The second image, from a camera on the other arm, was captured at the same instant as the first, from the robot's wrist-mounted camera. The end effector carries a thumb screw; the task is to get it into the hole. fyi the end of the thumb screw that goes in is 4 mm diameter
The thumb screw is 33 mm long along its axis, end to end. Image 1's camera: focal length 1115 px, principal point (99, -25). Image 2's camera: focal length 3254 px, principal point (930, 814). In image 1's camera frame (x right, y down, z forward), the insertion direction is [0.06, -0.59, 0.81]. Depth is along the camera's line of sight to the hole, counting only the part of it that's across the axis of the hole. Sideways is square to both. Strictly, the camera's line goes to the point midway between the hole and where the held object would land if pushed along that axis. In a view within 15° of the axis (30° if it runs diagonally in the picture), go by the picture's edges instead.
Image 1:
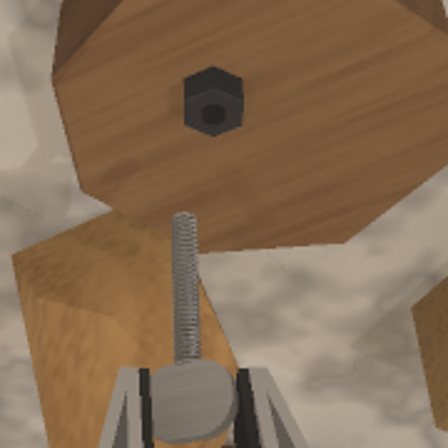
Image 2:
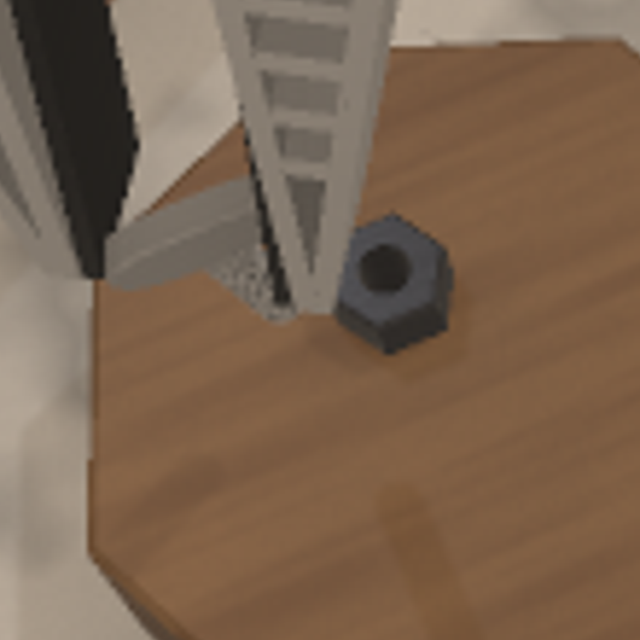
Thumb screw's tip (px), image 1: (183, 217)
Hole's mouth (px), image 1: (213, 114)
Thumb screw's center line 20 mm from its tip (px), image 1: (187, 347)
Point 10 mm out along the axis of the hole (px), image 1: (215, 161)
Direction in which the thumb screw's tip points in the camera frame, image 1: [0.02, -0.77, 0.64]
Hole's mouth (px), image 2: (384, 269)
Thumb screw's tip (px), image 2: (281, 298)
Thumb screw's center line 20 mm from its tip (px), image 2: (224, 252)
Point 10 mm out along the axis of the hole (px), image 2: (363, 216)
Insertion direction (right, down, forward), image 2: [0.00, 0.26, 0.97]
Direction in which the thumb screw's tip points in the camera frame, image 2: [0.00, 0.01, 1.00]
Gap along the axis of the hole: 13 mm
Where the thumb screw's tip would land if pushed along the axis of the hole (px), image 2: (313, 364)
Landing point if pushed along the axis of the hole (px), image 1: (183, 154)
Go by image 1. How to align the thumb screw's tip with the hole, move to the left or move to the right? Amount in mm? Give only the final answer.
5 mm right
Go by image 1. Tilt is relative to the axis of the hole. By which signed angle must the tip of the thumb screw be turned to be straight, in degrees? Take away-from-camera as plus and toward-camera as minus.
+14°
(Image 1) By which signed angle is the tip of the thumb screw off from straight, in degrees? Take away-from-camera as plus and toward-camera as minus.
-14°
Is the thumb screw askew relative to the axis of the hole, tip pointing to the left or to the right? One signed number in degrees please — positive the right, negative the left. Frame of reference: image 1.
-1
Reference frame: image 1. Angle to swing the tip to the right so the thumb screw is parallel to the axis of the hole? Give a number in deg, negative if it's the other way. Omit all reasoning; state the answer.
+1
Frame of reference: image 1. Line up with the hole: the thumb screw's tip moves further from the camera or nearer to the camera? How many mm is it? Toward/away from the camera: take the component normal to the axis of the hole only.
9 mm nearer
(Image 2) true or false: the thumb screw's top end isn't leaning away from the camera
true
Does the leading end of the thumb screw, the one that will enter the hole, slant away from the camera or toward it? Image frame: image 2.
away
